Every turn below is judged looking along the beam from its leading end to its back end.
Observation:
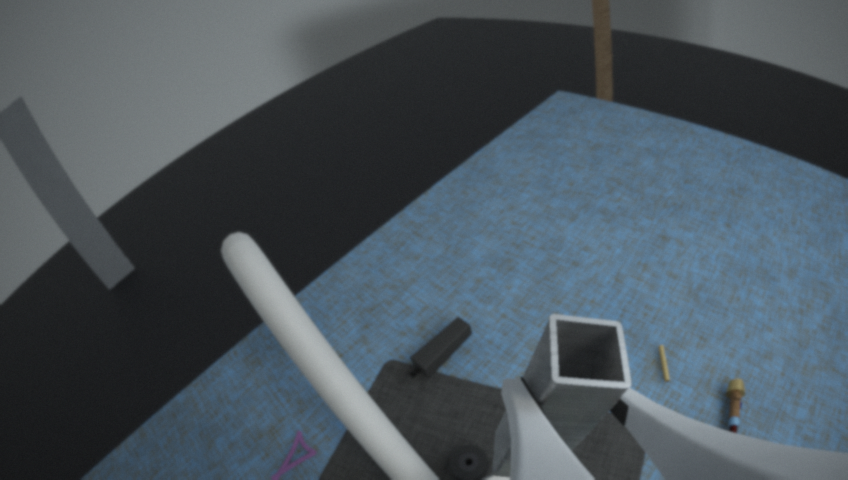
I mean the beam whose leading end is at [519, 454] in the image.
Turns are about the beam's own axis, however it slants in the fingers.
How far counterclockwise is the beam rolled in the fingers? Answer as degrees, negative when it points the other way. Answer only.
+8
